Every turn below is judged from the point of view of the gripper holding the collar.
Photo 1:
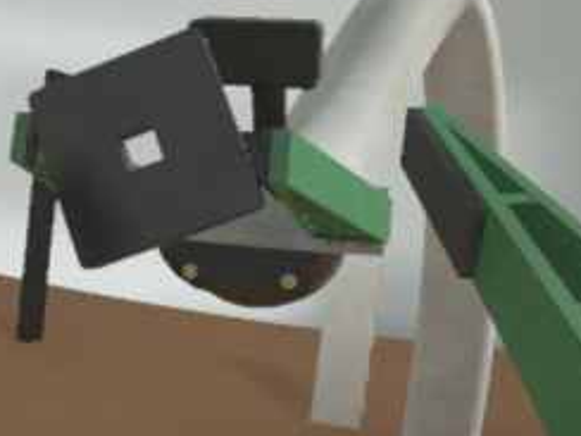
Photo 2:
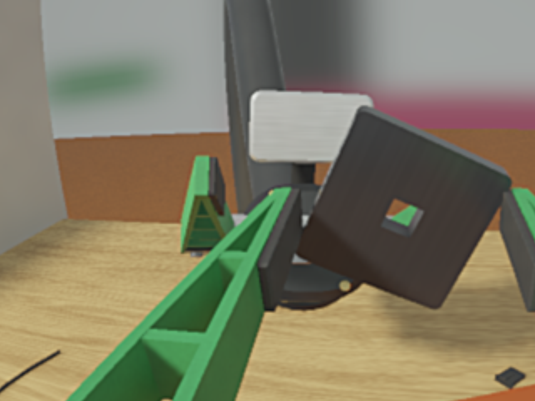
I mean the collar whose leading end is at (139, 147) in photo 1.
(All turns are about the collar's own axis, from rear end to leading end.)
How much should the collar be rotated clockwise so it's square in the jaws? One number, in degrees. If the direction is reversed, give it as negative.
-25.6
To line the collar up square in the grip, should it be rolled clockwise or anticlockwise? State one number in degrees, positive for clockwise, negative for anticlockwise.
-25.6
